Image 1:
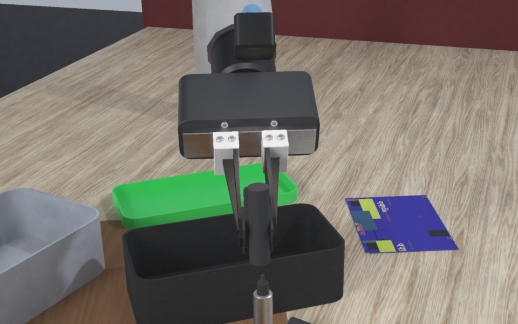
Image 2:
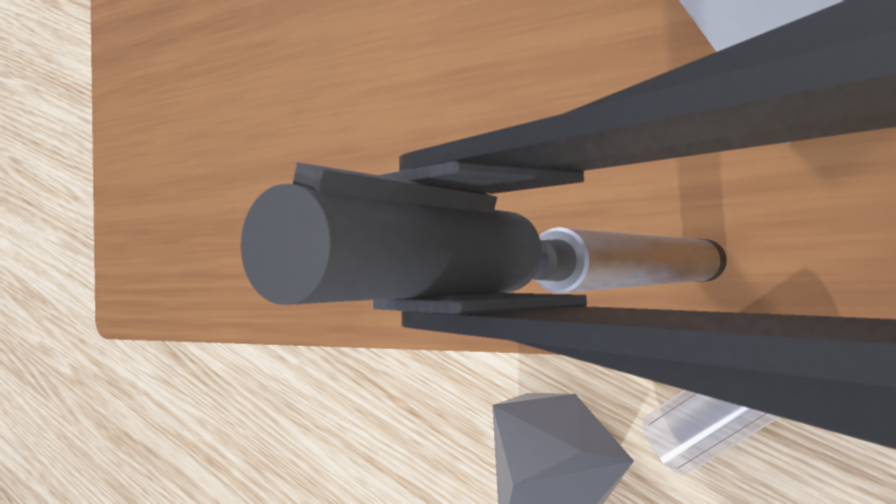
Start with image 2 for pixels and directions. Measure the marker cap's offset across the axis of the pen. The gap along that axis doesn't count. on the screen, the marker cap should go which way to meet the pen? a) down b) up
a
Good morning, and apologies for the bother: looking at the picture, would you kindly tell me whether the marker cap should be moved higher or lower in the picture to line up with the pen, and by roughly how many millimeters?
Lower, by 1.4 mm
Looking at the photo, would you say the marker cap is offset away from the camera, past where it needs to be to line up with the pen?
No
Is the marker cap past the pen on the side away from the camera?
No
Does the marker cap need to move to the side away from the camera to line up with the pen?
Yes
